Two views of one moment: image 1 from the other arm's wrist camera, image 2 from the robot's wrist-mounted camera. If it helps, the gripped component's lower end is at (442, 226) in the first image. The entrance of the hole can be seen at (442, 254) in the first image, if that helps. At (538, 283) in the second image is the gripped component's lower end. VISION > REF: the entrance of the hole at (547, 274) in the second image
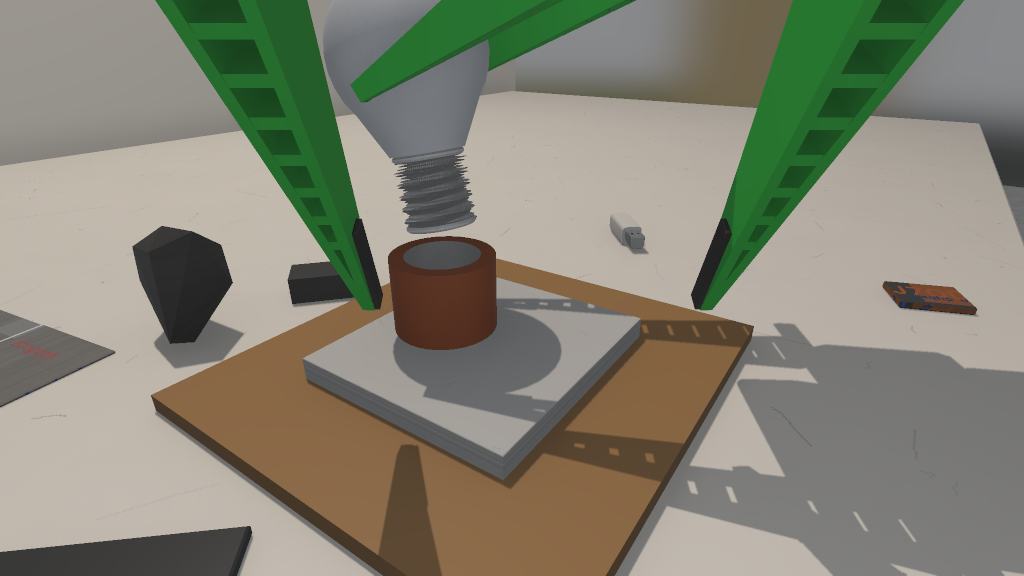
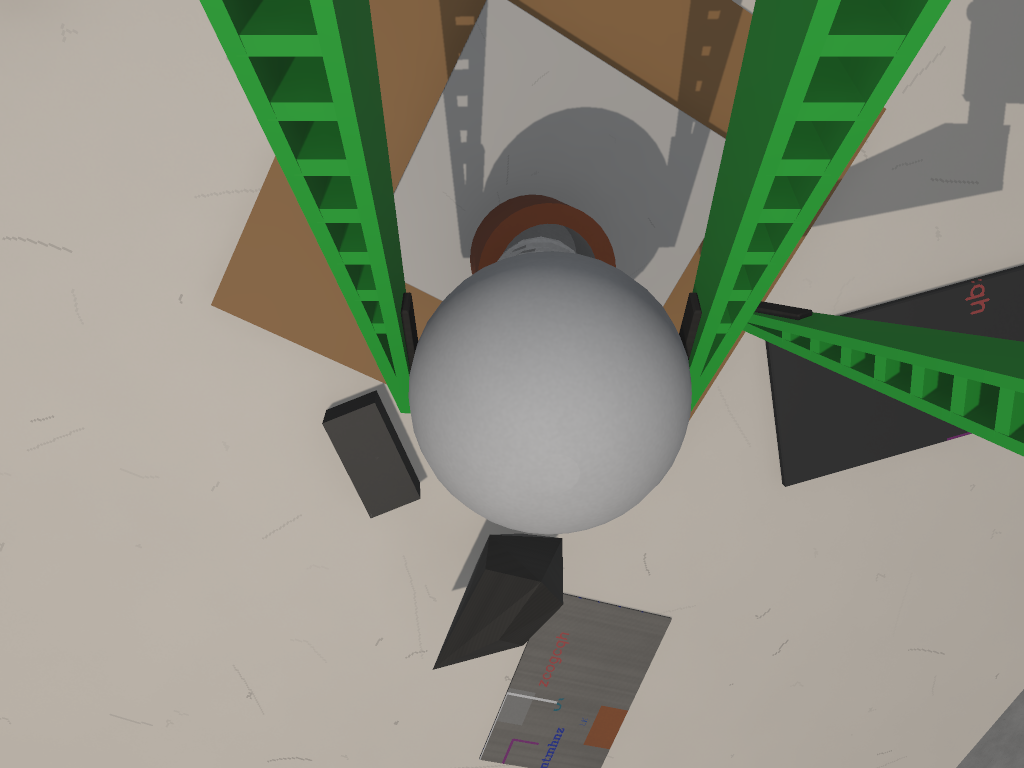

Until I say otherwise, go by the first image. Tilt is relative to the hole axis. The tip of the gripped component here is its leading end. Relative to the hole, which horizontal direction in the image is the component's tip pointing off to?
Right
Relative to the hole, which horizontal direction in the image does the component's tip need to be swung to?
Left
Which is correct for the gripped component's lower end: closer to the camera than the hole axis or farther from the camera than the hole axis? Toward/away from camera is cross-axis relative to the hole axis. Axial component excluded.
farther
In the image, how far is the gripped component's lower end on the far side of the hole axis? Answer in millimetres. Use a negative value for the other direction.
4
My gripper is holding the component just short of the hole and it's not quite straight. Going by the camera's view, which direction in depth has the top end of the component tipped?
Away from the camera
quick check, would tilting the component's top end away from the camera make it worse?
yes
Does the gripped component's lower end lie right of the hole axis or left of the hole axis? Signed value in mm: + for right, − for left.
1
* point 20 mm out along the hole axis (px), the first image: (439, 199)
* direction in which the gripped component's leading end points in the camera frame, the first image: [0.15, 0.95, 0.28]
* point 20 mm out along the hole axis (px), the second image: (562, 289)
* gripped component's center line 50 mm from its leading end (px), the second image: (547, 373)
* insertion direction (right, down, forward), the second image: [-0.13, -0.33, 0.94]
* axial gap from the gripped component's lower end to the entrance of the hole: 9 mm
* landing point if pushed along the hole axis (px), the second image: (533, 276)
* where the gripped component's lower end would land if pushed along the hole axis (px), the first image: (443, 250)
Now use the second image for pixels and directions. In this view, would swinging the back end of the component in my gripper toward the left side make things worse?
Yes
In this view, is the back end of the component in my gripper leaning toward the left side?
Yes
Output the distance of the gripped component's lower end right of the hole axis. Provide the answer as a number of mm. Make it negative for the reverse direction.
-4
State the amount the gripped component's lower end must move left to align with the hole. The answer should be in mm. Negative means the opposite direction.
-4
